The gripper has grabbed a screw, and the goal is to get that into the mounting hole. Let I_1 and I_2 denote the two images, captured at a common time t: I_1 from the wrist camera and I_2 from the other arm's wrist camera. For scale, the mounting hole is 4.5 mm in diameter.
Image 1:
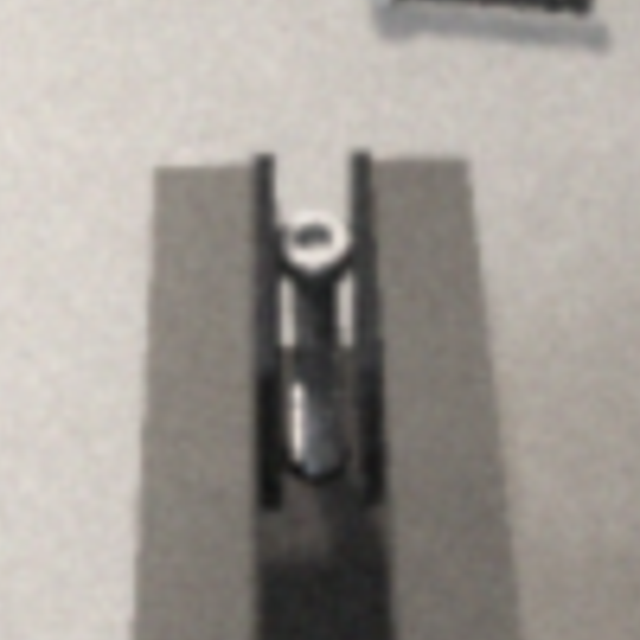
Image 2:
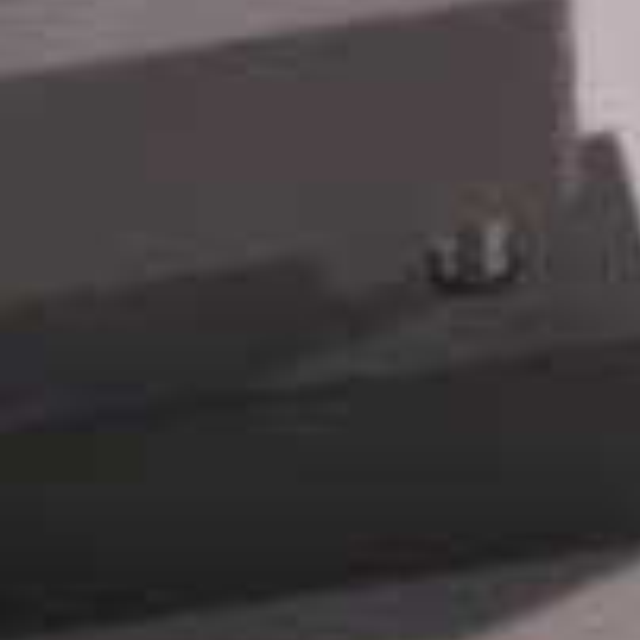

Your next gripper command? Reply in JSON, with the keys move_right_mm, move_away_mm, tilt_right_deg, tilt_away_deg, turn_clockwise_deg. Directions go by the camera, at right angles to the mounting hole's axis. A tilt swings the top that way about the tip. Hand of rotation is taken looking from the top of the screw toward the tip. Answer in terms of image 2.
{"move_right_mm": 0.0, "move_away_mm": 0.3, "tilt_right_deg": 0, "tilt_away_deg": 0, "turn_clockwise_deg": 0}
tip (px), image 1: [321, 452]
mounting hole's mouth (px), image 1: [316, 454]
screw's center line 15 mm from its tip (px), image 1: [315, 293]
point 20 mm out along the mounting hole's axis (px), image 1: [308, 236]
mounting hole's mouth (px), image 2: [472, 265]
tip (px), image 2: [473, 267]
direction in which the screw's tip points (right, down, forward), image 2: [0.03, 0.79, 0.61]
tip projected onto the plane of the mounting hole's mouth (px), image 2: [473, 270]
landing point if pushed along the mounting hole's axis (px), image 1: [321, 454]
